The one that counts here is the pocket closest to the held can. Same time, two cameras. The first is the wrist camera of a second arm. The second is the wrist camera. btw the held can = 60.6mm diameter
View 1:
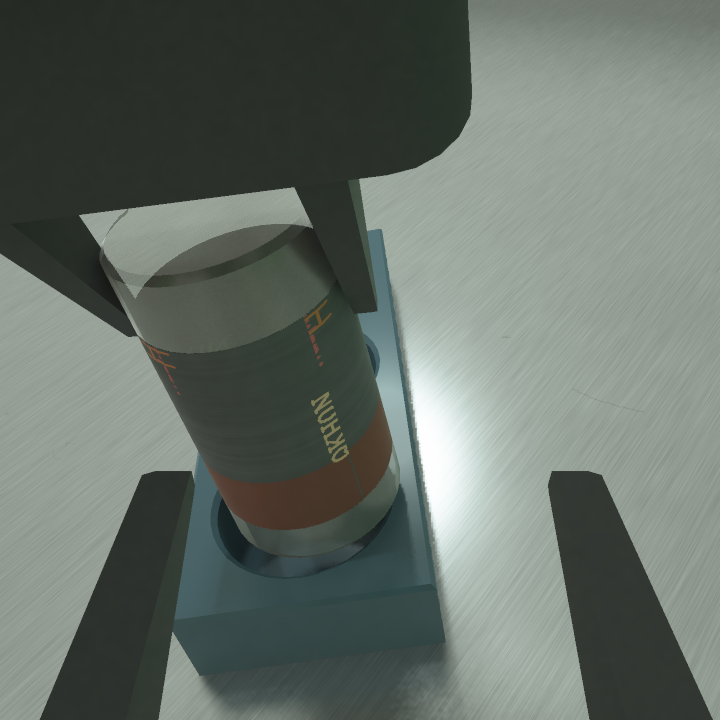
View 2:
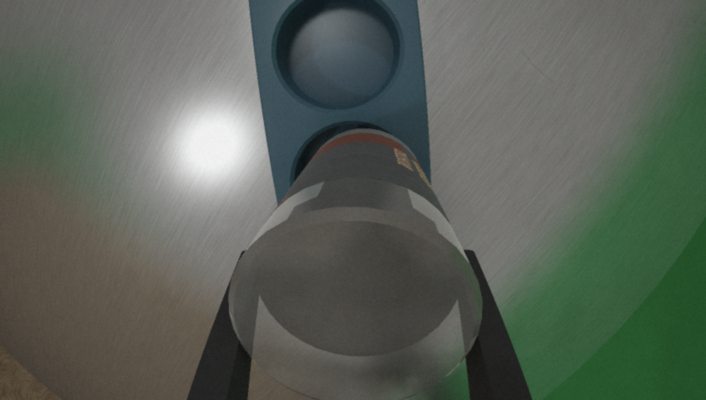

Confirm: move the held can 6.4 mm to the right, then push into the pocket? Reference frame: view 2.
No. That move goes the wrong way. Tilt the held can's tail end 3 degrees to the right, pivoting on its leading end. Shift the held can 6.4 mm to the left. Then slide it straight in.
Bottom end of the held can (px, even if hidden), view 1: (316, 487)
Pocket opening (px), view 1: (301, 497)
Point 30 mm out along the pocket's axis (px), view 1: (282, 439)
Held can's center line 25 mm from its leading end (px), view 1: (297, 439)
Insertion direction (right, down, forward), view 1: [0.16, 0.76, 0.63]
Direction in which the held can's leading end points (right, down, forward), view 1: [0.22, 0.75, 0.63]
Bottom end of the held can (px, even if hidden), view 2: (364, 185)
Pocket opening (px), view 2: (352, 183)
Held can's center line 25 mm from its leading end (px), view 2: (363, 202)
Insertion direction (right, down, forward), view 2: [0.00, -0.34, 0.94]
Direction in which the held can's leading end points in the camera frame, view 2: [0.05, -0.34, 0.94]
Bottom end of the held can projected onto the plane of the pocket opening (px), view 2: (364, 183)
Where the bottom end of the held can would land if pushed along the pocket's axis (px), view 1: (319, 495)
